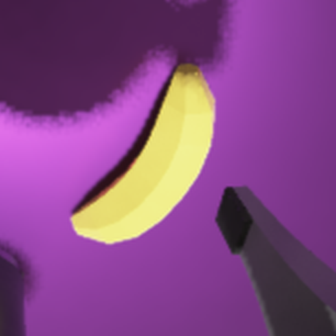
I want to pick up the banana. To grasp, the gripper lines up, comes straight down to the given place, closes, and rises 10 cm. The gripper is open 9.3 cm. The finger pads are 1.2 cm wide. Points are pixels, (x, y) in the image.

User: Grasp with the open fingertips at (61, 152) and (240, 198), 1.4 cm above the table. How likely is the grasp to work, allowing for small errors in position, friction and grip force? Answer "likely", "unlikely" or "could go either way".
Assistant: could go either way
